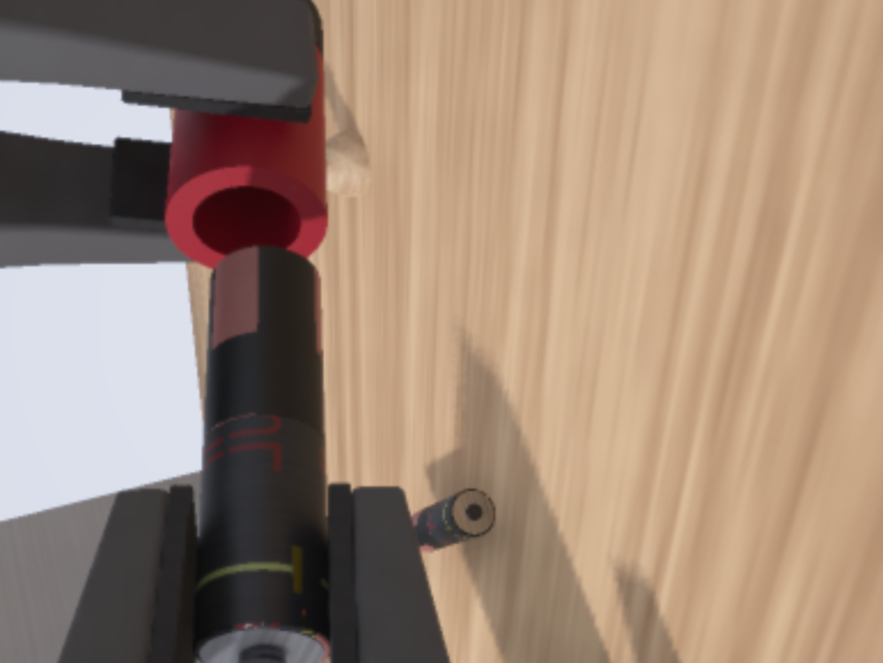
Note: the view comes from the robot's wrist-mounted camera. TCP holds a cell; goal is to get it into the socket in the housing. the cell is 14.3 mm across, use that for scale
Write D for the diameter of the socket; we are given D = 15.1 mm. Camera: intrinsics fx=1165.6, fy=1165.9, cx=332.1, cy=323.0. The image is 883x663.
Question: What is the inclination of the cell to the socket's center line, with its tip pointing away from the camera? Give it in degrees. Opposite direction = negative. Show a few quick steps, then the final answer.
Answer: Tip at [265, 280]
30 mm back along its center line: [263, 484]
If it were straight, that would be at [262, 485]
The difference has a component of 0.9 px nearer to the camera
At about 4.32 px/mm, that's 0.9 / 4.32 = 0.2 mm
Its rear end leans asin(0.2 / 30) = 0° that way
=> 0

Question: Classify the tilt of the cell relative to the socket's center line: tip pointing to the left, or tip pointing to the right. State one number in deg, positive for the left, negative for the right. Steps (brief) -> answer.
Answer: Tip at [265, 280]
30 mm back along its center line: [263, 484]
If it were straight, that would be at [262, 485]
The difference has a component of 1.3 px to the right
At about 8.8 px/mm, that's 1.3 / 8.8 = 0.1 mm
Its rear end leans asin(0.1 / 30) = 0° that way
=> 0

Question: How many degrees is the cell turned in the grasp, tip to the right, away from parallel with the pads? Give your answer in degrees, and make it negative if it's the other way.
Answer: -1

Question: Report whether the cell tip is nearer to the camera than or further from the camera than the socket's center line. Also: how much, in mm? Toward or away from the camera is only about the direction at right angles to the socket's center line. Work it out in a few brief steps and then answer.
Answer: Tip at [265, 280], socket at [246, 223]
Gap along the axis ≈ 13.3 mm
Pushed straight in, it lands at [266, 204]
Its miss has a component of 19.7 px nearer to the camera
Scale that way ≈ 4.91 px/mm
Offset = 19.7 / 4.91 = 4.0 mm
=> Nearer, 4.0 mm

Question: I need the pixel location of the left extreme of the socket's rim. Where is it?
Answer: [192, 222]

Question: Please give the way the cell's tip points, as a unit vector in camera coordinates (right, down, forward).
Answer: [-0.03, -0.79, 0.61]

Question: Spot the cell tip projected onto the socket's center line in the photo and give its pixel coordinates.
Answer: [244, 299]
